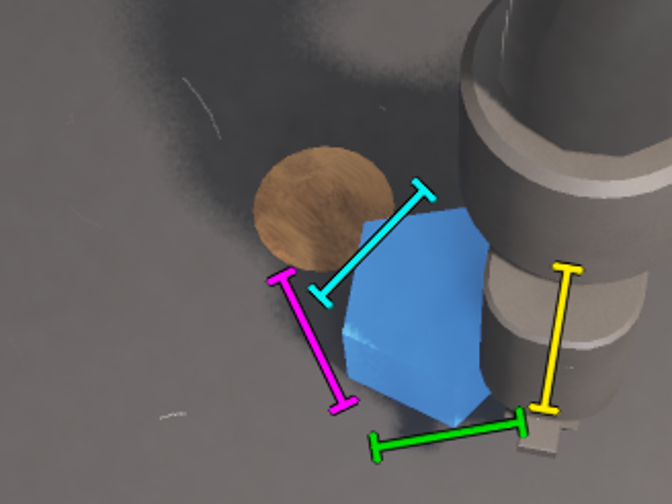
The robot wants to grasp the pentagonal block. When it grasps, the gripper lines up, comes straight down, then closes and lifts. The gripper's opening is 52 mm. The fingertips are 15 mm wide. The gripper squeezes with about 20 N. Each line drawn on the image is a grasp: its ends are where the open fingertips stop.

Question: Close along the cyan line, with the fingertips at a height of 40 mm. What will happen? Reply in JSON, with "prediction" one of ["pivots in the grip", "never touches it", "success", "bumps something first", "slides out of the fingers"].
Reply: {"prediction": "never touches it"}
